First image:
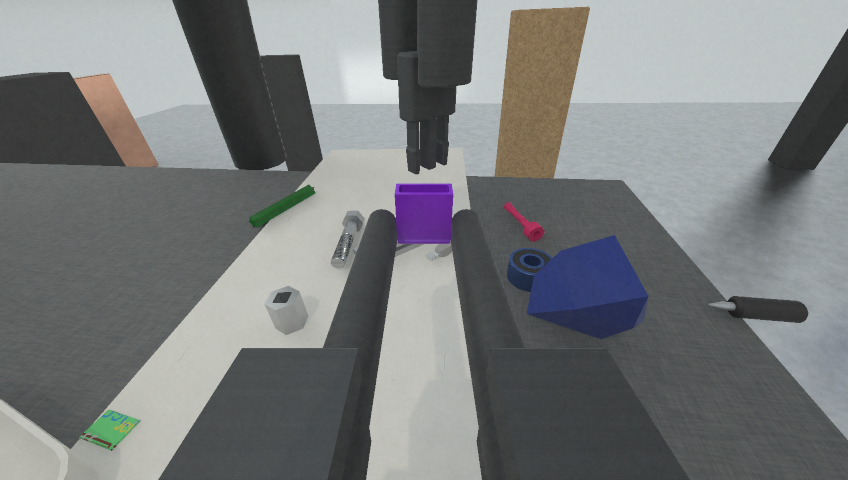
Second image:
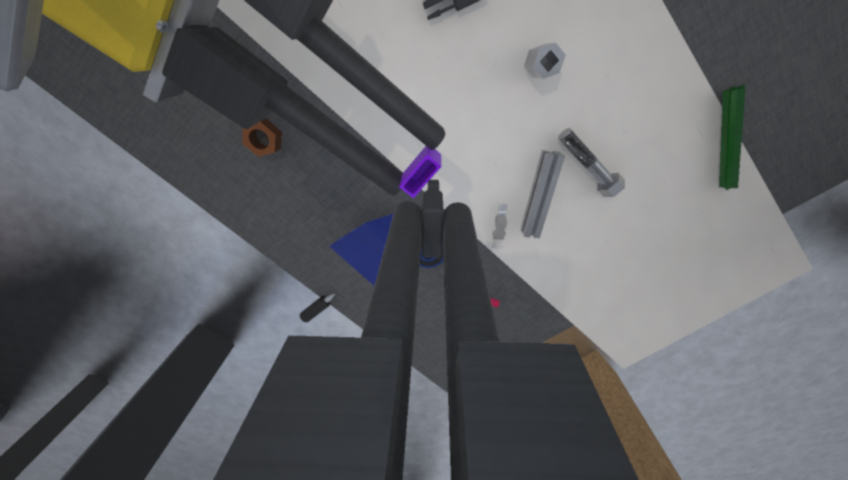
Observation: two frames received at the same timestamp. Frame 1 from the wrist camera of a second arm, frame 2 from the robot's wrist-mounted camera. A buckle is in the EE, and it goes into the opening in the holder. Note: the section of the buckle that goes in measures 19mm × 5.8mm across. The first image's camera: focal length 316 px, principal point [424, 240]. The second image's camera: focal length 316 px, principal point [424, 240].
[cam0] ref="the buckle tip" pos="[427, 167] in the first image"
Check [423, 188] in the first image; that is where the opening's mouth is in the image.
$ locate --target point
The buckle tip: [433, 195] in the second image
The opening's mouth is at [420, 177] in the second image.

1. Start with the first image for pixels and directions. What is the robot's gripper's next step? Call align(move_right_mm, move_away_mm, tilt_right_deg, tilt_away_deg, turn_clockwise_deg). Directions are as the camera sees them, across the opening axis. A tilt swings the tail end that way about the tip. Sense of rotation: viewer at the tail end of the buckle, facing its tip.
align(-1.6, -10.6, 0, 0, 40)
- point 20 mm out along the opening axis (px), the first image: [423, 139]
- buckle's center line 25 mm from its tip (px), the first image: [428, 104]
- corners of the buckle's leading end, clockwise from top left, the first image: [407, 170], [438, 160], [447, 164], [416, 174]
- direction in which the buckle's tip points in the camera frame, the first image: [0.00, 0.82, 0.58]
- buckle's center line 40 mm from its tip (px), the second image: [432, 232]
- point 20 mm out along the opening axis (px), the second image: [418, 191]
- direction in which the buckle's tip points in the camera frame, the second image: [0.03, -0.51, 0.86]
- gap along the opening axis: 5 mm
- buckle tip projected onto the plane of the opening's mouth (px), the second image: [433, 191]
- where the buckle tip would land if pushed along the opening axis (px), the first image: [427, 177]
